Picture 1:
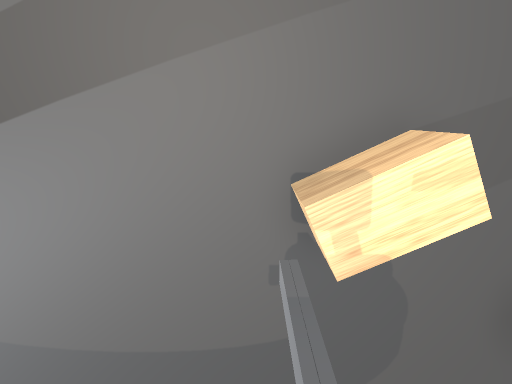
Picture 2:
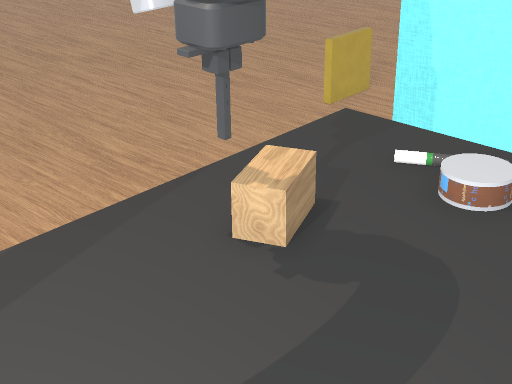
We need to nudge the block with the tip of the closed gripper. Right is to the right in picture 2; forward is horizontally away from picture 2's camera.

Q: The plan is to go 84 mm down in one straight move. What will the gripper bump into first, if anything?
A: Nothing
